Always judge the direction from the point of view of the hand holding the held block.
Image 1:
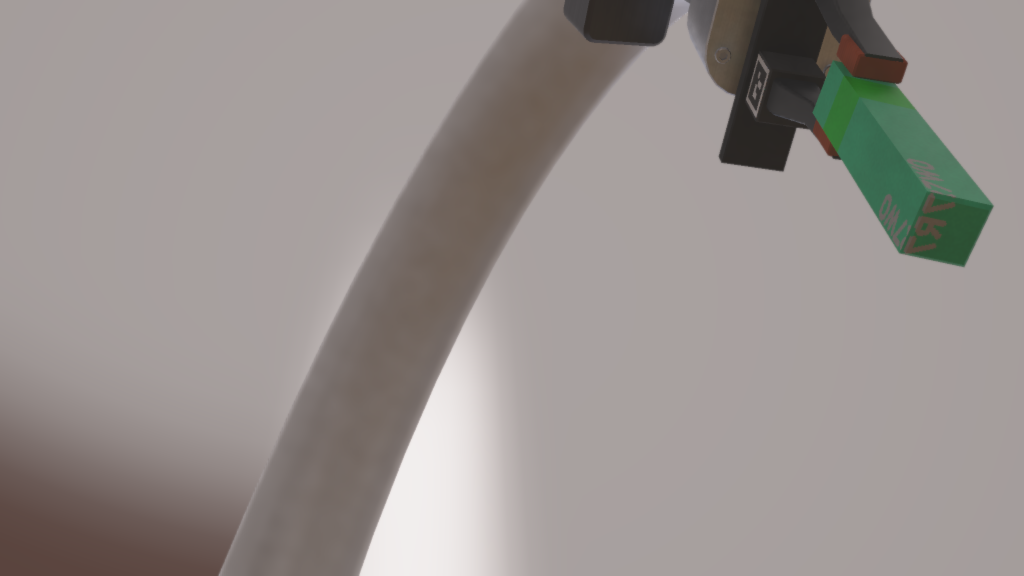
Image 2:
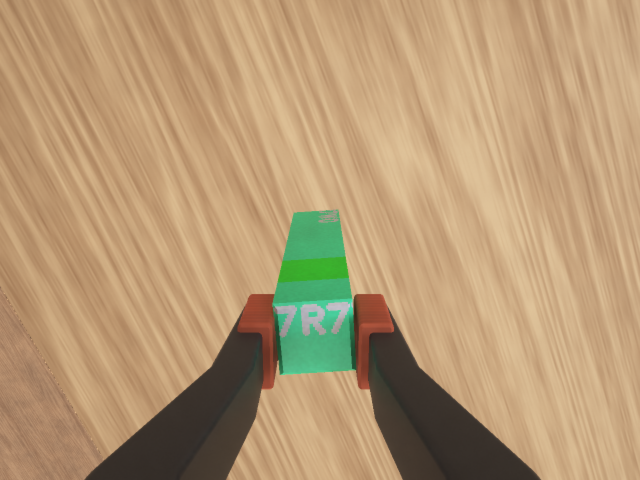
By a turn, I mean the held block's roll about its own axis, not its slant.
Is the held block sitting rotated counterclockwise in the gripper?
yes
